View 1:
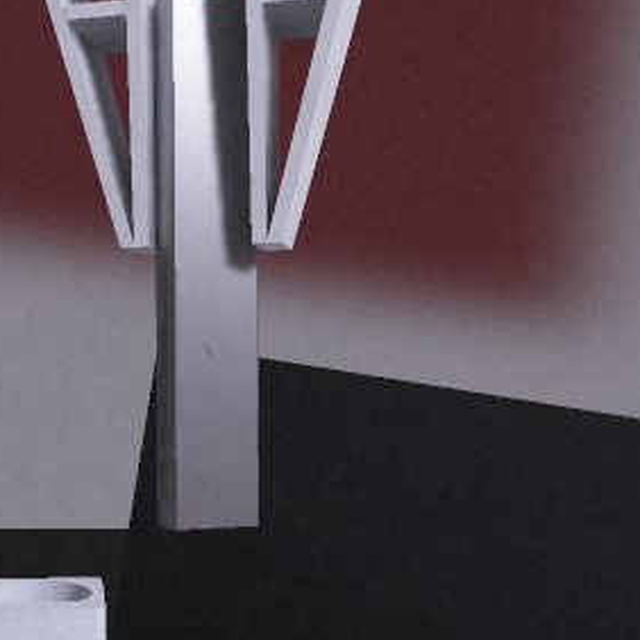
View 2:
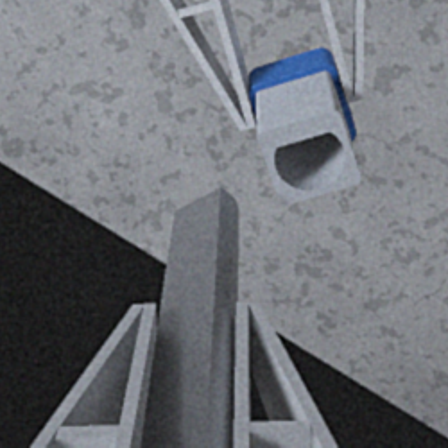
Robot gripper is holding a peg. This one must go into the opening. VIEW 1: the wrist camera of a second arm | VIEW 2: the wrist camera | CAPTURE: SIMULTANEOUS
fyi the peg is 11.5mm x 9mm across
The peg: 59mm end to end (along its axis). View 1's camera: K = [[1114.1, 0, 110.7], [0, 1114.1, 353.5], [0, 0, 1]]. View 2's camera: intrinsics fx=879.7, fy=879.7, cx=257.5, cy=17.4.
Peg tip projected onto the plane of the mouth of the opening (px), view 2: [208, 192]
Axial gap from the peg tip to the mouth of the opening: 7 mm
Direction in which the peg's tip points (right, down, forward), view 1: [0.01, 1.00, 0.01]
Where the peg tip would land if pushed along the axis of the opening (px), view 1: [208, 588]
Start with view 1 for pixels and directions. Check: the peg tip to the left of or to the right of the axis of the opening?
Right
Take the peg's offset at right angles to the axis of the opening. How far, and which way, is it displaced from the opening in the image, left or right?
20 mm right
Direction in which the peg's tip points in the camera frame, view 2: [-0.01, -0.32, 0.95]
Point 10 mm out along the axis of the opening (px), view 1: [32, 504]
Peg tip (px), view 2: [207, 213]
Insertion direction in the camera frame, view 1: [0.01, 1.00, 0.01]
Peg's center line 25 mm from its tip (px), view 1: [206, 303]
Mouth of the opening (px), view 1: [33, 593]
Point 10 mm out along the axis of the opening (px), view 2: [313, 186]
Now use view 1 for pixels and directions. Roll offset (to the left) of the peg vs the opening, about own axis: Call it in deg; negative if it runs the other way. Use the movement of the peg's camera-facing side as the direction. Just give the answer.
-12
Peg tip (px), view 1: [207, 523]
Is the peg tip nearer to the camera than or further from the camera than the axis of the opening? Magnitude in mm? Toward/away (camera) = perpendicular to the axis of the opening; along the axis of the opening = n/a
2 mm further
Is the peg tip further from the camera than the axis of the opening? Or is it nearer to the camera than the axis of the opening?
Further
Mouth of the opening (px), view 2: [309, 158]
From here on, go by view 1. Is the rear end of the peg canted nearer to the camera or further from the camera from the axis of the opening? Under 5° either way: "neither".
neither
